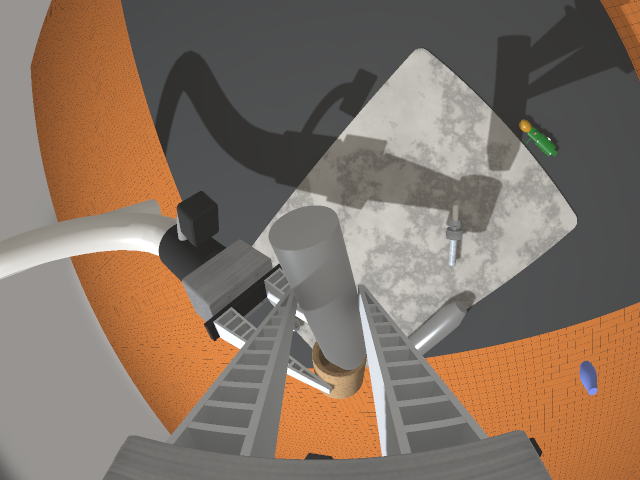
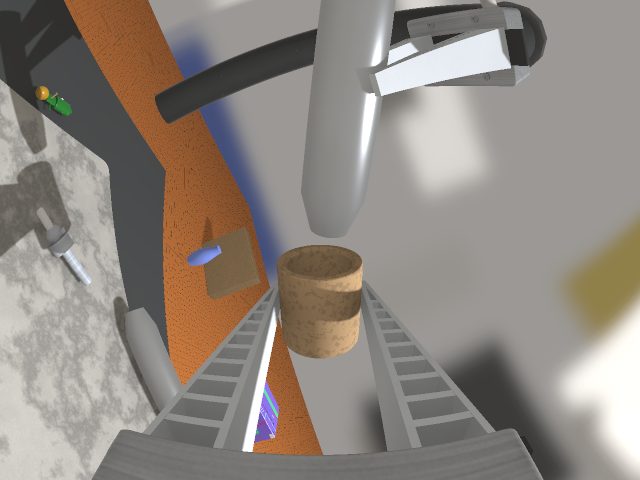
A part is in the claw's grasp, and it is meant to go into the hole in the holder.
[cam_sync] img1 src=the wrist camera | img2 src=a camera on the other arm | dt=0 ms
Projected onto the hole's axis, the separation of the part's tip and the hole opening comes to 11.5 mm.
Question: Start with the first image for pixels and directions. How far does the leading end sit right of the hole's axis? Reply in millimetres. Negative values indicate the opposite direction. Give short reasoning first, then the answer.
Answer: Leading end at [350, 357], hole at [339, 352]
Gap along the axis ≈ 11.5 mm
Pushed straight in, it lands at [349, 365]
Its miss has a component of 10.6 px right
Scale that way ≈ 1.38 px/mm
Offset = 10.6 / 1.38 = 7.7 mm
=> 7.7
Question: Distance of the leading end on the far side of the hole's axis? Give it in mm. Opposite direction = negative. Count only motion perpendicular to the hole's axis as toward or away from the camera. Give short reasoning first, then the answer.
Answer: The first image: leading end at [350, 357], hole at [339, 352]
The second image: leading end at [328, 228], hole at [319, 260]
Let g be the gap along the axis, d the offset away from the first image's camera, and s the offset to the right in the first image
s ≈ 7.7 mm
In the first image it looks -3.6 mm out along the axis: 0.5 g + 0.87 d - 0.03 s = -3.6
In the second image it looks 15.5 mm out along the axis: 0.91 g - 0.22 d + 0.34 s = 15.5
Solving: g = 11.6 mm, d = -10.5 mm
=> -10.5
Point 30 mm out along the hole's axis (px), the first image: [339, 330]
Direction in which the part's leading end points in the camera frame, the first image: [0.25, 0.76, 0.60]
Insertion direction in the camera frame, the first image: [0.05, 0.78, 0.63]
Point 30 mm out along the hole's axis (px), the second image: [318, 197]
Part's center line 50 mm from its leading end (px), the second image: [342, 128]
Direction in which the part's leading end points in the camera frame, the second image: [-0.11, 0.86, 0.49]
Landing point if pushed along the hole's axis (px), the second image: [328, 250]
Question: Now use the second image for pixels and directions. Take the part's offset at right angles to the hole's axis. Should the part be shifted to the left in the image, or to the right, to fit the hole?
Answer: It should be shifted to the left.
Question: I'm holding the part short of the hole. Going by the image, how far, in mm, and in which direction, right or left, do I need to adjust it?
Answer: 4.5 mm, left
